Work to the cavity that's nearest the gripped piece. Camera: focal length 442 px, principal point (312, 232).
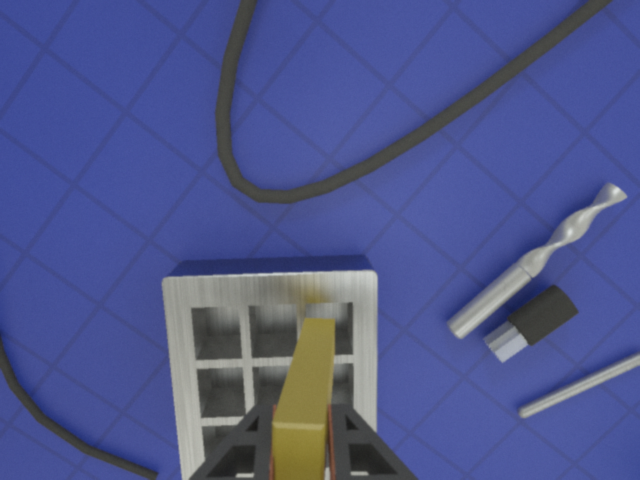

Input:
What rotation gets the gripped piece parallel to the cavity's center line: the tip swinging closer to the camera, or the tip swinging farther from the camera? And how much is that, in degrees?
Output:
6.1° closer
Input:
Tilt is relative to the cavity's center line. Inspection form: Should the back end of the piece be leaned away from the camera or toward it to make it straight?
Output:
The back end should be leaned 6.1° away from the camera.
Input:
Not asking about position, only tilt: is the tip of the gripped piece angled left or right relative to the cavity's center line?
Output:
right
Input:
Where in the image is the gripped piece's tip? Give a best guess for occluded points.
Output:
(319, 336)
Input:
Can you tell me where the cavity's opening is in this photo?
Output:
(329, 329)
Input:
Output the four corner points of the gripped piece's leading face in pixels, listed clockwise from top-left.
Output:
(307, 319), (332, 319), (332, 353), (307, 352)
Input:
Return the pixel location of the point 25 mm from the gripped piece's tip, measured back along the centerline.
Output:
(315, 361)
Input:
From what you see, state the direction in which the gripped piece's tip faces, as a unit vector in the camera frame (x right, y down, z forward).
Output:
[0.08, -0.12, 0.99]
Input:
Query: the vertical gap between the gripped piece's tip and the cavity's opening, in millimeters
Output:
4
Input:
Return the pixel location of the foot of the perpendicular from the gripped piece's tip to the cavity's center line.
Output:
(330, 334)
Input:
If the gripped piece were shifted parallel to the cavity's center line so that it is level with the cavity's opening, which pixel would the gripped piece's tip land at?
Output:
(319, 331)
